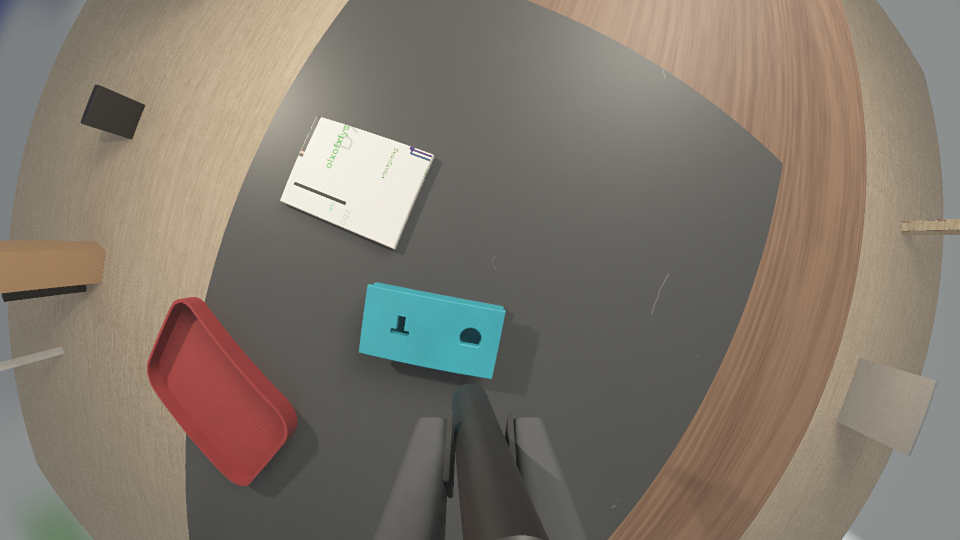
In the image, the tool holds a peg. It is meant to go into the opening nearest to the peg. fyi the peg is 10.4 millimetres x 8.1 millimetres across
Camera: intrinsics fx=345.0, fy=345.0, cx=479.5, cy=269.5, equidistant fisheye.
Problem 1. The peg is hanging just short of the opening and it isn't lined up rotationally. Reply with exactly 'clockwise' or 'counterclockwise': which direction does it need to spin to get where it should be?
clockwise
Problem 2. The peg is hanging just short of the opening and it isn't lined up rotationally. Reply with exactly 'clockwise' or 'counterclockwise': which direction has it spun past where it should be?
counterclockwise
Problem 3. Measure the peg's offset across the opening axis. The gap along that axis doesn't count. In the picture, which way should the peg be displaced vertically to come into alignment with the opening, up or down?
Down
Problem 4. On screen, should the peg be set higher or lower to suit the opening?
lower
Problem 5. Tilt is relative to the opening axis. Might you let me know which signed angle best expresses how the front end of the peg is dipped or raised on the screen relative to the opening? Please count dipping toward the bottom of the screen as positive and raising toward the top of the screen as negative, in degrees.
+5.6°
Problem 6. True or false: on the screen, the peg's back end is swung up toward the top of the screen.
True
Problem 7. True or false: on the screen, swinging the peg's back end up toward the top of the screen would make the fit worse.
True
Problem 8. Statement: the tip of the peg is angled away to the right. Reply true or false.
false
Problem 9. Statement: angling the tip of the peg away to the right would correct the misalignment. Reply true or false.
true
